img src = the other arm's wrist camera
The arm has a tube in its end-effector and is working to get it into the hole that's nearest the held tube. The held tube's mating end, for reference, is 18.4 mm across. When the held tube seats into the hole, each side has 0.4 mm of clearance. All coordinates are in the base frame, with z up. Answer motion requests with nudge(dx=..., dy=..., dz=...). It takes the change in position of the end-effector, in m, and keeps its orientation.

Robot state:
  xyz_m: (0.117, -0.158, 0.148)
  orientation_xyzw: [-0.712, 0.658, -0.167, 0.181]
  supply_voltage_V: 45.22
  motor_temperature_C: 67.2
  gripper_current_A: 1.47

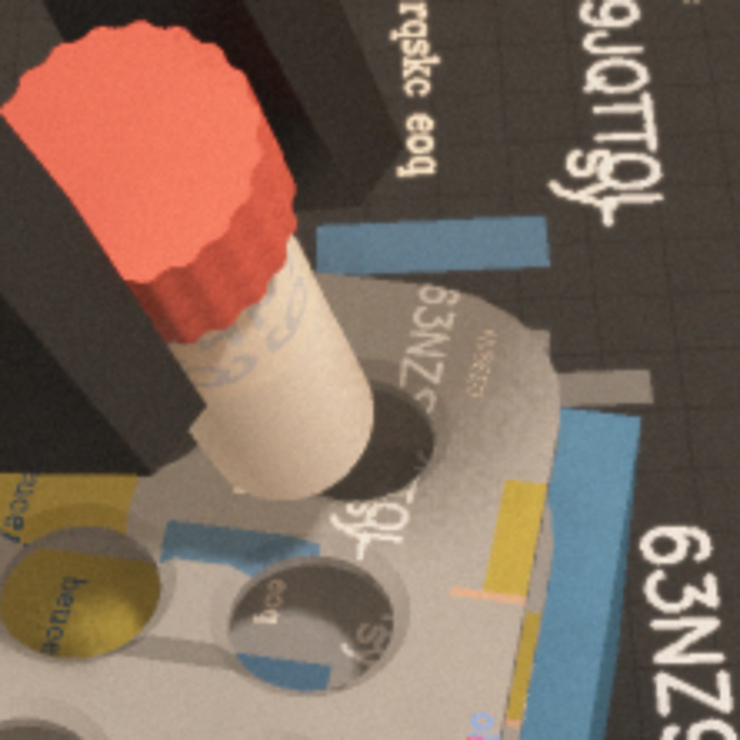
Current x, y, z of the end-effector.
(0.117, -0.158, 0.148)
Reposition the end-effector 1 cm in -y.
nudge(dx=0.000, dy=-0.010, dz=0.000)
